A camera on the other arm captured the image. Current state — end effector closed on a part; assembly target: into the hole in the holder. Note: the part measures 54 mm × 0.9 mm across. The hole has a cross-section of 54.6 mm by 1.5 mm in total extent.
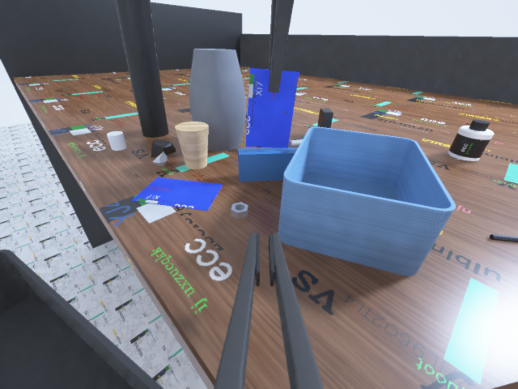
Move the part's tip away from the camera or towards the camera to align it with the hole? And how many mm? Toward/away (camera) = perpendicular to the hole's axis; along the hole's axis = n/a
Unclear from this view: somewhere between 17 mm towards and 3 mm towards. I'd look again from closer, or from another side.
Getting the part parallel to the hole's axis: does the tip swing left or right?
Right
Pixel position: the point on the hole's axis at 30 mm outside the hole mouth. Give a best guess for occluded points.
[268, 126]
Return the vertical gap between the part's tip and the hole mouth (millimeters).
2
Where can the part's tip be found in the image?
[267, 147]
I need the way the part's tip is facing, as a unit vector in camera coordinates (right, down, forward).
[-0.08, 0.87, 0.49]
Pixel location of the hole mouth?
[267, 150]
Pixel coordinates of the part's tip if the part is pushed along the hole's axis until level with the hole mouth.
[266, 148]
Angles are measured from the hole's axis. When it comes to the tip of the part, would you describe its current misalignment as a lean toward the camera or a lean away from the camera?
Toward
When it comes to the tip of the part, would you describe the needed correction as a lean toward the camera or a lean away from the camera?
Away
